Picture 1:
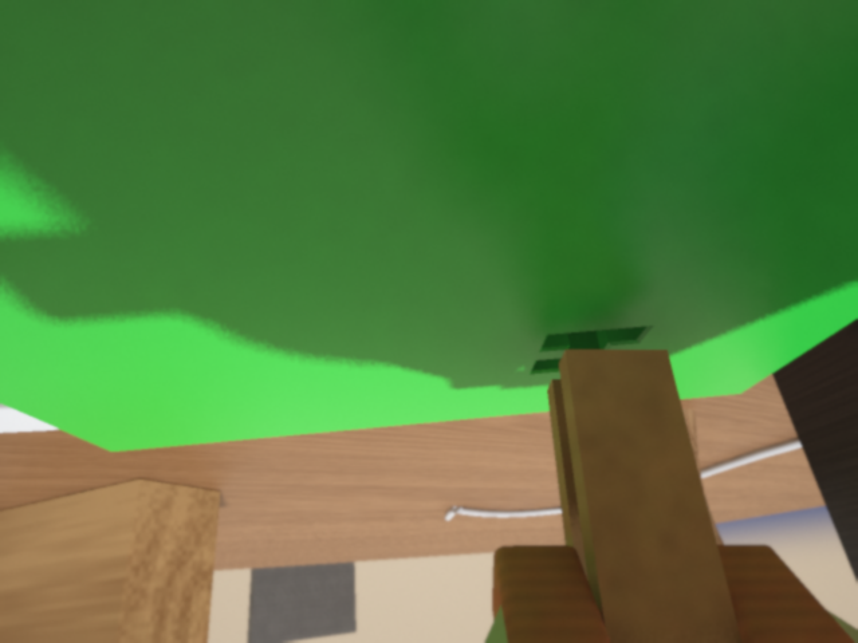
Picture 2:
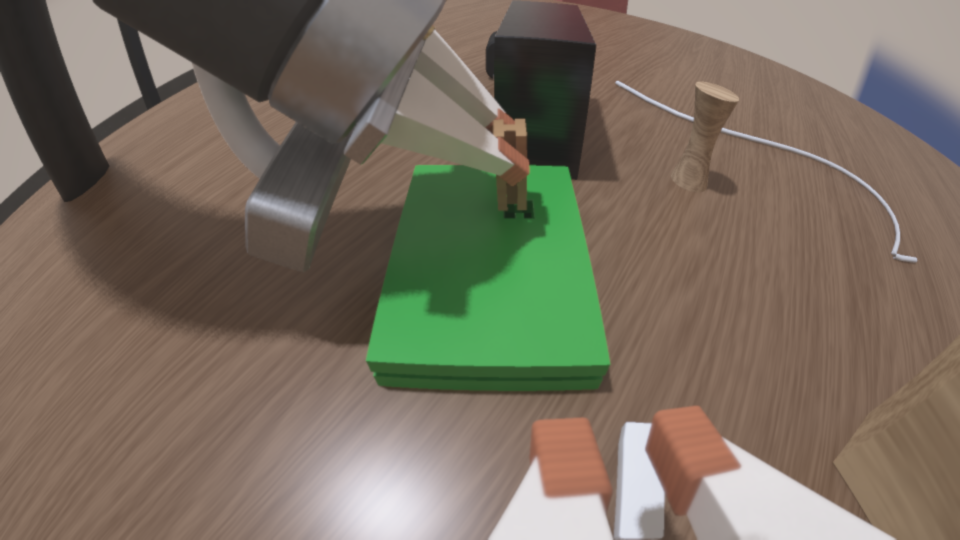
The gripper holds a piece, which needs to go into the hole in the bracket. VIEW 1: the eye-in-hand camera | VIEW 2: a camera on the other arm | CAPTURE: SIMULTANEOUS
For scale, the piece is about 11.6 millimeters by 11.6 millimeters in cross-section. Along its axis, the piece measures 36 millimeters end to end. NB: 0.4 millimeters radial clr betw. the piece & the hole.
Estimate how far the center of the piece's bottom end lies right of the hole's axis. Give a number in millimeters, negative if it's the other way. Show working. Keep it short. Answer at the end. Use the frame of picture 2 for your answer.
Leading end at (512, 200), hole at (518, 208)
Gap along the axis ≈ 4.0 mm
Pushed straight in, it lands at (511, 208)
Its miss has a component of 7.3 px left
Scale that way ≈ 2.35 px/mm
Offset = 7.3 / 2.35 = 3.1 mm
Answer: -3.1
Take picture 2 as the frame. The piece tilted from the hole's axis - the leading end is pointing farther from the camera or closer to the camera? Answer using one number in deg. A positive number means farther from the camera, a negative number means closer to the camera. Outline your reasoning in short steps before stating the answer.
If it were straight, the piece would be seen about 53° from end-on
It's seen about 47° from end-on
Its tail end leans 53 - 47 = 6° closer to the camera, so its leading end points farther from the camera
Answer: 6
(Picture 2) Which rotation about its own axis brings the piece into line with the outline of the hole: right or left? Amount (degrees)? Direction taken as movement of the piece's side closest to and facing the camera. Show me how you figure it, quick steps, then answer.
Across its leading end, its midline runs from (498, 201) to (525, 200)
Matched to the hole, that would run from (498, 201) to (525, 200)
So it's rolled about 0°
Answer: 0 degrees
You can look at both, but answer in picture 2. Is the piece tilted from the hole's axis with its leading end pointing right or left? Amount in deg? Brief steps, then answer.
Leading end at (512, 200)
30 mm back along its center line: (510, 141)
If it were straight, that would be at (514, 137)
The difference has a component of 4.6 px left
At about 2.69 px/mm, that's 4.6 / 2.69 = 1.7 mm
Its tail end leans asin(1.7 / 30) = 3° that way, so its leading end points right
Answer: right, 3 degrees
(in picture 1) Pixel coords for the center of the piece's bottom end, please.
(602, 371)
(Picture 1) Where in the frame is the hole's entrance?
(586, 351)
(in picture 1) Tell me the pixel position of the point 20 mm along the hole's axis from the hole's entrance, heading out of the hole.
(625, 511)
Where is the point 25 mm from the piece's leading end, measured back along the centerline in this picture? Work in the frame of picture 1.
(643, 600)
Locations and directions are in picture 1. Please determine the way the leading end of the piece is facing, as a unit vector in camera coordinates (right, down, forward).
[0.00, -0.86, 0.51]
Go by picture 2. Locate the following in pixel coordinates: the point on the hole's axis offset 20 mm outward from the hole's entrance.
(521, 169)
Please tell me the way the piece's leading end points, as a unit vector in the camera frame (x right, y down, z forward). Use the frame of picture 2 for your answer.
[0.07, 0.62, 0.78]
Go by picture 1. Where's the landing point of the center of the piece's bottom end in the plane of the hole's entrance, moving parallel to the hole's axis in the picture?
(595, 341)
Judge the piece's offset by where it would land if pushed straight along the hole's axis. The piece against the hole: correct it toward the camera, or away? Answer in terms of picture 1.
away
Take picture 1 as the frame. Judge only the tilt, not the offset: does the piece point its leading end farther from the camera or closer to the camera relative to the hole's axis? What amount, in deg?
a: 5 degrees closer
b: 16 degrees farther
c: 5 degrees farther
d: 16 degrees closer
c
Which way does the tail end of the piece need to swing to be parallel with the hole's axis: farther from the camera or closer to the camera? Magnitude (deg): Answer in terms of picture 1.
farther, 5 degrees
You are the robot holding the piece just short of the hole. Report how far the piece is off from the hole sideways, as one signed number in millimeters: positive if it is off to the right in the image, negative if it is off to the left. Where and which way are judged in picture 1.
+1.3 mm
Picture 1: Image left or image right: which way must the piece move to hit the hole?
Image left
